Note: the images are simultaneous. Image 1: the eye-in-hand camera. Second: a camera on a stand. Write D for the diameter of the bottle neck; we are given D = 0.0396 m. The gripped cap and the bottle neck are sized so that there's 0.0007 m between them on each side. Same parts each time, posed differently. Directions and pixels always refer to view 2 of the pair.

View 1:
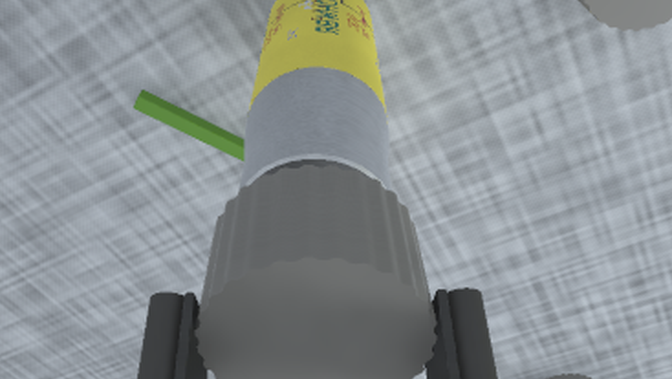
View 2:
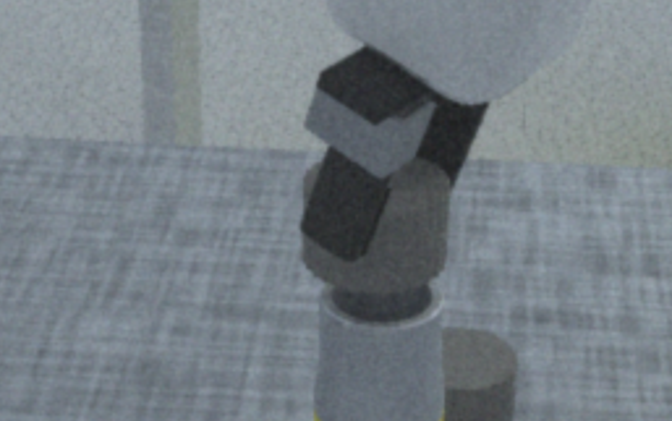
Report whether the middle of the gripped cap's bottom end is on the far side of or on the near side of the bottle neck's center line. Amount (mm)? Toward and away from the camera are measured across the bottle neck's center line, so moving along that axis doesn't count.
far side, 2.0 mm

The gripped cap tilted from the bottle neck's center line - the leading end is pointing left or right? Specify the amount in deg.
left, 1 degree

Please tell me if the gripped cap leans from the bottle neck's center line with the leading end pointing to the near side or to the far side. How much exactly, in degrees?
near side, 1 degree

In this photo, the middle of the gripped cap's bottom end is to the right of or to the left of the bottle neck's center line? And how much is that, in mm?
left, 2.8 mm
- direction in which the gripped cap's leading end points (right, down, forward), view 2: [-0.02, 0.88, 0.47]

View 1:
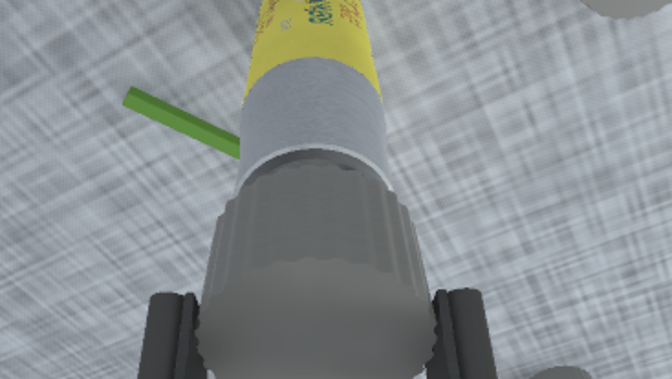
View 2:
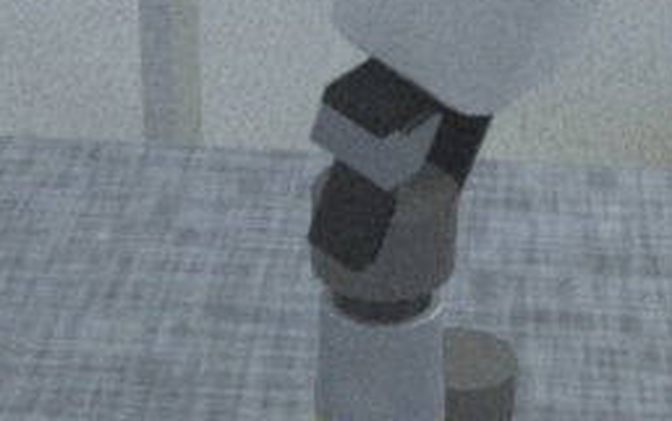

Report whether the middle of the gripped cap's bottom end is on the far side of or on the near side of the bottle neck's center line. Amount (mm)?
0.0 mm

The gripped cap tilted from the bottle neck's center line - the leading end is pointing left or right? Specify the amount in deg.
0 degrees

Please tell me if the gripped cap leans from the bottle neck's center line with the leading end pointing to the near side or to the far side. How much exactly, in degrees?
0 degrees

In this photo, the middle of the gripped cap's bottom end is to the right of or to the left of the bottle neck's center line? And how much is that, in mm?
0.0 mm
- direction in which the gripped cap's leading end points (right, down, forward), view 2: [0.00, 0.87, 0.49]

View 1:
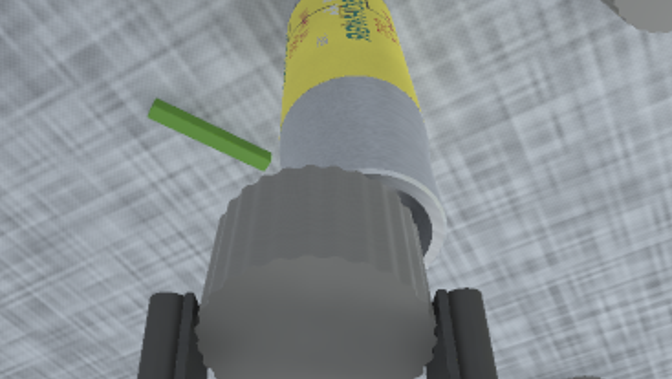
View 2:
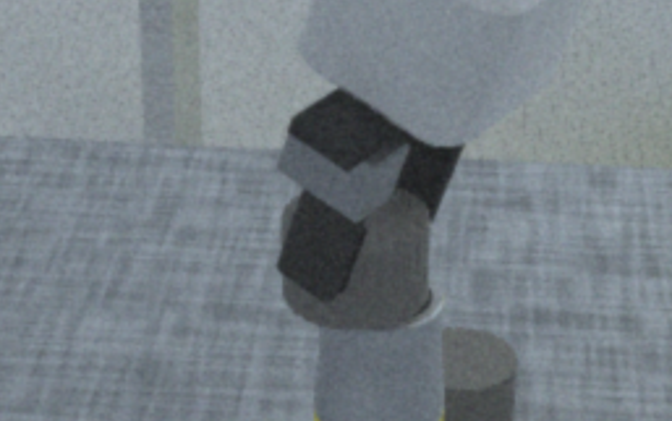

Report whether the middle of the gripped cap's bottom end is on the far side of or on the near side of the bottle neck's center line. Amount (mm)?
near side, 8.0 mm

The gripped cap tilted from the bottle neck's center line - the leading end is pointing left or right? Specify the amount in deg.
right, 1 degree

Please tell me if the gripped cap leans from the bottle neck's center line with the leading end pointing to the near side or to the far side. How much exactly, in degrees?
far side, 1 degree

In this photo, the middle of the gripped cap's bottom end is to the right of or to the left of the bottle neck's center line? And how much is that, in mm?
left, 8.3 mm
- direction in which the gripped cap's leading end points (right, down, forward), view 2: [0.02, 0.87, 0.50]

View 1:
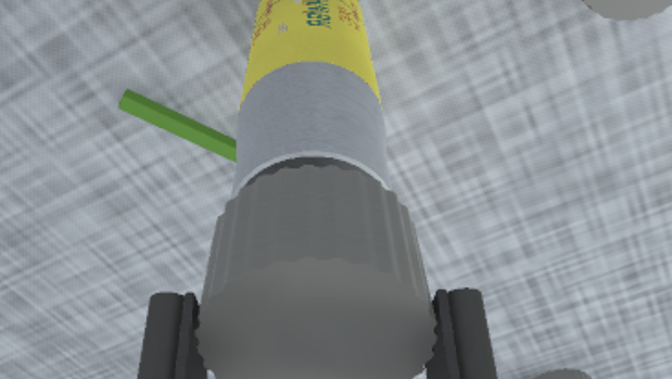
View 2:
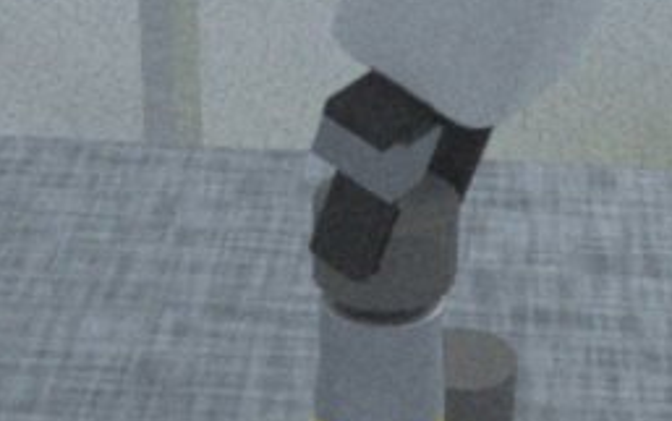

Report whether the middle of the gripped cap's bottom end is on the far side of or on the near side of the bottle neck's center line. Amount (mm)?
far side, 0.1 mm

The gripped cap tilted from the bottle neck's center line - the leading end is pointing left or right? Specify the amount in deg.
0 degrees

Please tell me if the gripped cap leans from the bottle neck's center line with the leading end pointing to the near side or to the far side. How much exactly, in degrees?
0 degrees

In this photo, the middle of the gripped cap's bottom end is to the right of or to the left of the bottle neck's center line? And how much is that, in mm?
right, 0.6 mm
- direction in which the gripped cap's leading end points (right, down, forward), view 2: [0.00, 0.87, 0.49]

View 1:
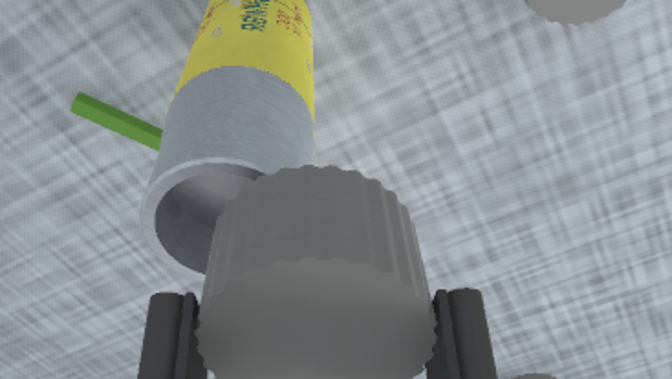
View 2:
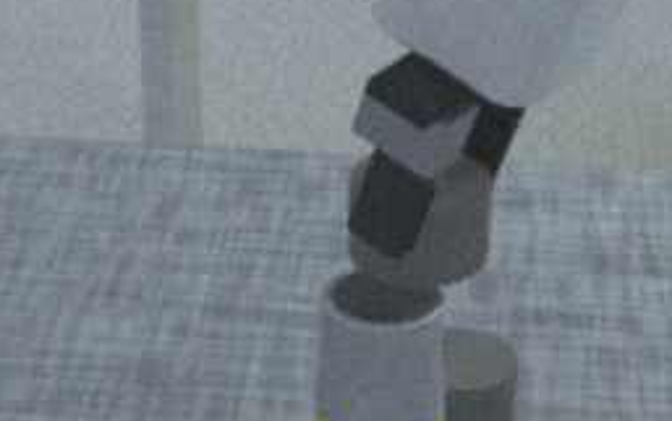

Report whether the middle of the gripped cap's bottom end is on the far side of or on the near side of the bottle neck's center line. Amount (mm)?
far side, 17.9 mm

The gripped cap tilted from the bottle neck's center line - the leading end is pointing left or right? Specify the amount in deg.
0 degrees

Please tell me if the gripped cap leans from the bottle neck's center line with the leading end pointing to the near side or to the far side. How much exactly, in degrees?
0 degrees

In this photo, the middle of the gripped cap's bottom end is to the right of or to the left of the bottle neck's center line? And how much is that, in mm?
right, 11.1 mm
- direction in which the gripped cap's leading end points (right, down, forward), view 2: [0.00, 0.87, 0.49]
